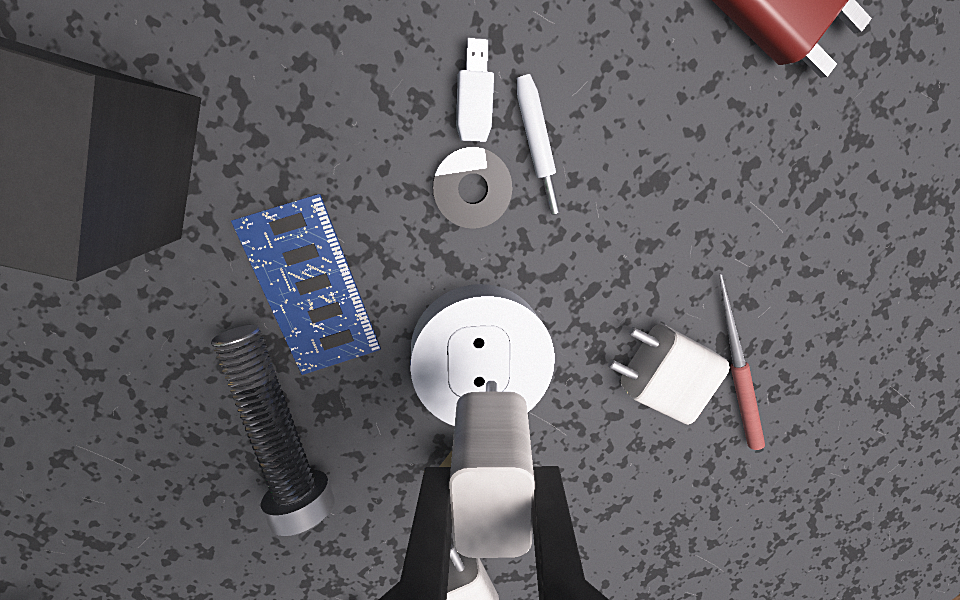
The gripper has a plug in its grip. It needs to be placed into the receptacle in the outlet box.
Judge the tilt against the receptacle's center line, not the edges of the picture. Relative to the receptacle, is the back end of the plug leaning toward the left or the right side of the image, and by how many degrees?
Toward the left side, 11 degrees
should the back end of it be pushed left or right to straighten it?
right
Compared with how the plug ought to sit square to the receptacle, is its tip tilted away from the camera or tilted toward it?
Toward it
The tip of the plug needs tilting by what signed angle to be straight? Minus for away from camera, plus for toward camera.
-9°
